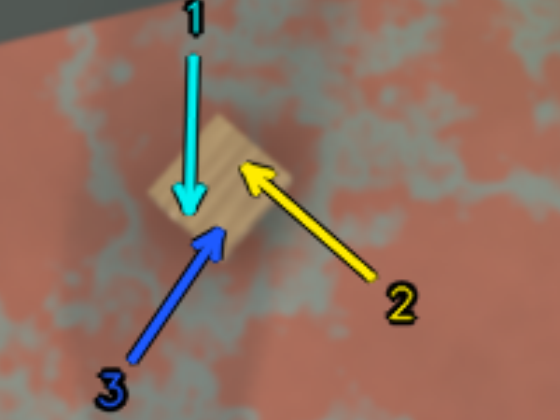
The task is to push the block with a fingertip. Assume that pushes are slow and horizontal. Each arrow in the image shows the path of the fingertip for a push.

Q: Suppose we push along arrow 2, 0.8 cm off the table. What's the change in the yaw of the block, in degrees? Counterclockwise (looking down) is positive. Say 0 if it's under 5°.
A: 40
